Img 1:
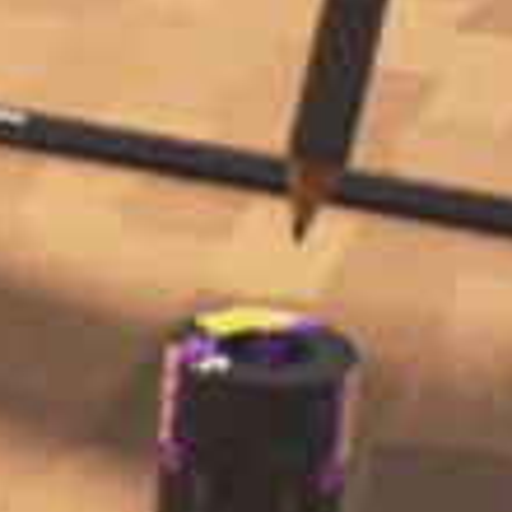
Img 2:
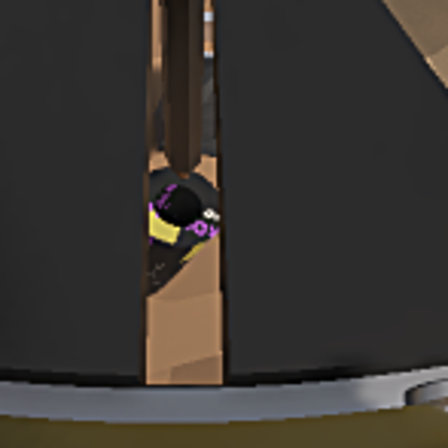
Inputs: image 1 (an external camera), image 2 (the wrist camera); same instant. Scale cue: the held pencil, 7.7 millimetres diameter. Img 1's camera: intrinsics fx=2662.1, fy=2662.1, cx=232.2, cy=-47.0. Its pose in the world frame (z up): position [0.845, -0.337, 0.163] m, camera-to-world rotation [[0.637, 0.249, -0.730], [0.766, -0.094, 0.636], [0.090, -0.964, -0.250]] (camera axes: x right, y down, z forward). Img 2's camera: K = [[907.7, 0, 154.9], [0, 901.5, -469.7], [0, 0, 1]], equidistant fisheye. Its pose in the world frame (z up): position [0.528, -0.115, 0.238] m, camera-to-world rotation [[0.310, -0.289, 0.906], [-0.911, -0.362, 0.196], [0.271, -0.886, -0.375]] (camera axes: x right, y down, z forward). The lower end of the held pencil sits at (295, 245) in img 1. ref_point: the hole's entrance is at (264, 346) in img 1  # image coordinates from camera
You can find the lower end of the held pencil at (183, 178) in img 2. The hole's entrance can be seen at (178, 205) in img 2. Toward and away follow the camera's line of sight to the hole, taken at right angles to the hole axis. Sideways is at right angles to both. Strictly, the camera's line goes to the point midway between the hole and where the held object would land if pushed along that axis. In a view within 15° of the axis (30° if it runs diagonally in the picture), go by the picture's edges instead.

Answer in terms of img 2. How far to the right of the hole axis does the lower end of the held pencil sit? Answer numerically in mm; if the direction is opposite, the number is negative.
-2.9

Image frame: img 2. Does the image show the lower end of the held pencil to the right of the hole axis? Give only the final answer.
No

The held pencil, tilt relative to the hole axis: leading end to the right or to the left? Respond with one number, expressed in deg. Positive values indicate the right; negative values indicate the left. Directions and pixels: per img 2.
14

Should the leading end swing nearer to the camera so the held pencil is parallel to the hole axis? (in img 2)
Yes

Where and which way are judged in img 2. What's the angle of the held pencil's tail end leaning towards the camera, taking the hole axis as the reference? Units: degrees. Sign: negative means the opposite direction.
9

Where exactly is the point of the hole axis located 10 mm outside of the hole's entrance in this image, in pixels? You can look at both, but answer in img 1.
(272, 265)

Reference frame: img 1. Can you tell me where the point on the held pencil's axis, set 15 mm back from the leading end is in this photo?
(326, 118)

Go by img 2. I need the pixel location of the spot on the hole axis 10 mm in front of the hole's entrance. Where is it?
(191, 189)

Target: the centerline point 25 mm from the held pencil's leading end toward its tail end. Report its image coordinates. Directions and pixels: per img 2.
(182, 127)

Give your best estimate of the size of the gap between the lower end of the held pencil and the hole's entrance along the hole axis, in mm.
12.2

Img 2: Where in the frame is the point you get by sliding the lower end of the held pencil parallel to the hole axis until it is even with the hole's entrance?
(167, 199)

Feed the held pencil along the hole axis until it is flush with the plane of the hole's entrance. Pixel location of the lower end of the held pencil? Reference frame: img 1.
(285, 343)
